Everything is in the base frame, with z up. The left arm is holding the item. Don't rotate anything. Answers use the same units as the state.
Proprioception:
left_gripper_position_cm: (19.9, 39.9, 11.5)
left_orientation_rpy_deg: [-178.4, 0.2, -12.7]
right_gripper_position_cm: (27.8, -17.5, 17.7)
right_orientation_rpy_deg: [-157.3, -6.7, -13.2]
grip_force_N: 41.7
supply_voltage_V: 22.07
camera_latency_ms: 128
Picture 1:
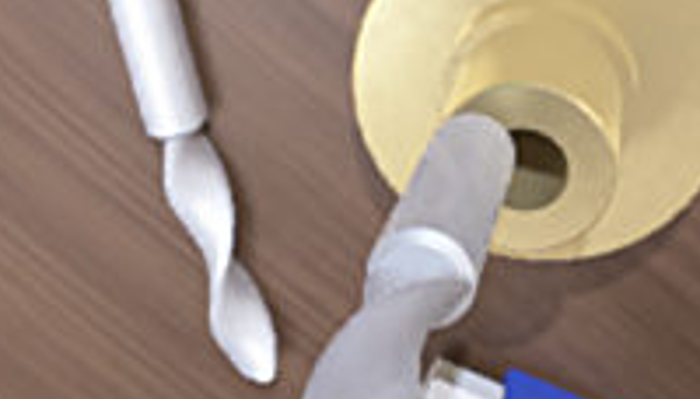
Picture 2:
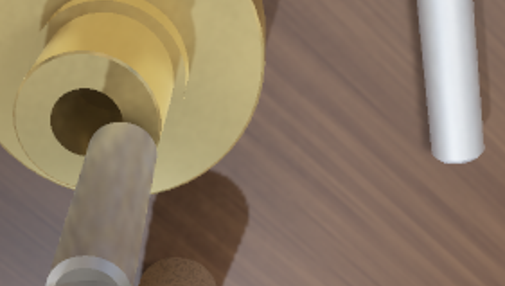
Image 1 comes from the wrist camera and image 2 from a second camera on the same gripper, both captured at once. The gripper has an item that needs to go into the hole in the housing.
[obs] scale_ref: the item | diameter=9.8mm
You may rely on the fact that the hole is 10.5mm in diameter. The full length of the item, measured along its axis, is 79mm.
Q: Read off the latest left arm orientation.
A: [-178.4, 0.2, -12.7]
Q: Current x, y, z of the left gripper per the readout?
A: (19.9, 39.9, 11.5)
